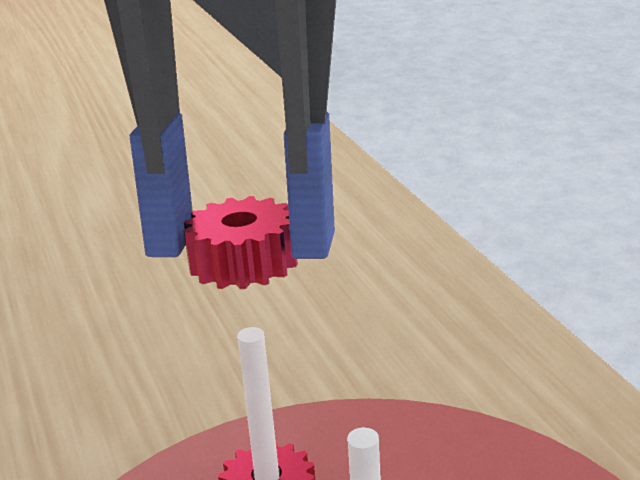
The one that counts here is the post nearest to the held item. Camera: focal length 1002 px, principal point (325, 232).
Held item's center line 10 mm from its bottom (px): (240, 230)
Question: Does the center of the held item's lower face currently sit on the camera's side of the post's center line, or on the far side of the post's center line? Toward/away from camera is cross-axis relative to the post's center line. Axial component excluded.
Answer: Camera's side
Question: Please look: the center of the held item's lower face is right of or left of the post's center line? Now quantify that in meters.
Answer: 0.000 m
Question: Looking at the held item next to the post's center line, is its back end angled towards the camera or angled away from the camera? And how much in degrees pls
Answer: 2.8 degrees away
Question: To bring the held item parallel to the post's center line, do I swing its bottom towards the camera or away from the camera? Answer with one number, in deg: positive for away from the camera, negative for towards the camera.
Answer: 2.8
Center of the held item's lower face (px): (244, 262)
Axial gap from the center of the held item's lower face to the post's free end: 0.025 m
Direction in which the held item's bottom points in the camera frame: [0.07, 0.90, 0.44]
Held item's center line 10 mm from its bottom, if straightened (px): (240, 230)
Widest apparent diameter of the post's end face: 27 px
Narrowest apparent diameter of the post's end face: 15 px
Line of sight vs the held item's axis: 62.6 degrees
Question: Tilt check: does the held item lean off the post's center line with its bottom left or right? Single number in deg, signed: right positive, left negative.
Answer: 0.2
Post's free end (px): (250, 334)
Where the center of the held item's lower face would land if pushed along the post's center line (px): (252, 337)
